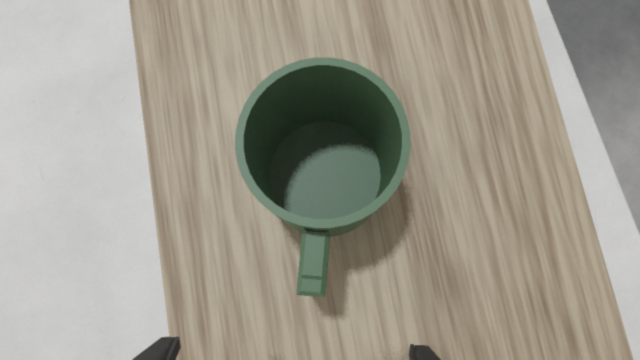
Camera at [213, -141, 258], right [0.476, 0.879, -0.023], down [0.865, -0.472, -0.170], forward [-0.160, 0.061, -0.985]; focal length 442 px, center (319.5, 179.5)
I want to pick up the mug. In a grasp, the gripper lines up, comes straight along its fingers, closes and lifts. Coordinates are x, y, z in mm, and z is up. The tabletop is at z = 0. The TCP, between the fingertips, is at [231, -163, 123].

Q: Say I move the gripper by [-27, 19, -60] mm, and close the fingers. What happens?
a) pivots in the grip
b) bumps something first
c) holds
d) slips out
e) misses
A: c

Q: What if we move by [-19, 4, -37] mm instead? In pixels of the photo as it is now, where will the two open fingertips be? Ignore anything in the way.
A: [201, 272] and [377, 277]
